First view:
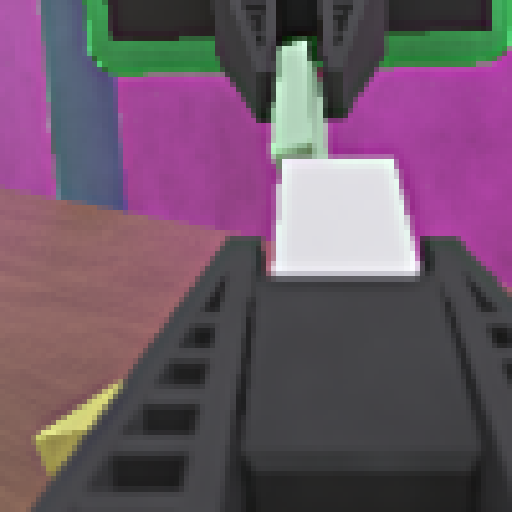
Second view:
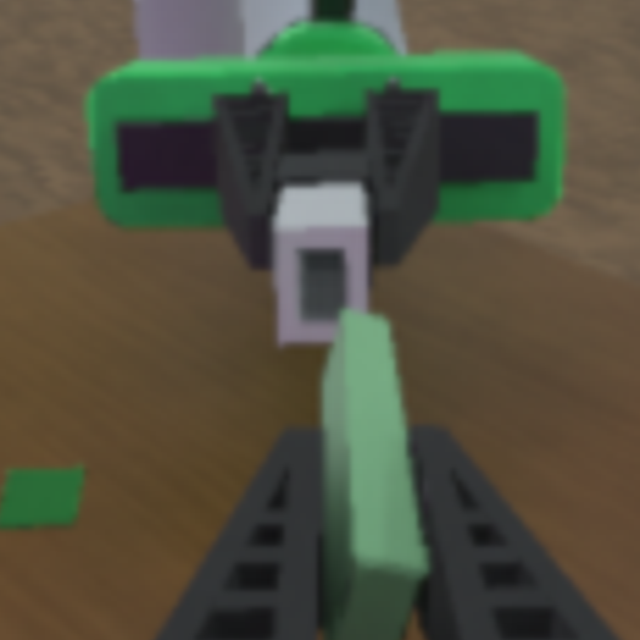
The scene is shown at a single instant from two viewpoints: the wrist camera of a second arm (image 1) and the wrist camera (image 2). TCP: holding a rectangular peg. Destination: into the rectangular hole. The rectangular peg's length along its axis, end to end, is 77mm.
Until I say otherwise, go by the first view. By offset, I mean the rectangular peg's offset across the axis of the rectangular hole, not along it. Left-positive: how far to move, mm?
-4.9 mm
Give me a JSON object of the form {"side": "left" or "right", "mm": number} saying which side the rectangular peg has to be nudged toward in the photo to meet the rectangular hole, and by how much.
{"side": "right", "mm": 4.9}
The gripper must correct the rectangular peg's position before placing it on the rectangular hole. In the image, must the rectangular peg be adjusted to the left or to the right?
To the right
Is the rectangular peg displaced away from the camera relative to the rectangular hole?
Yes
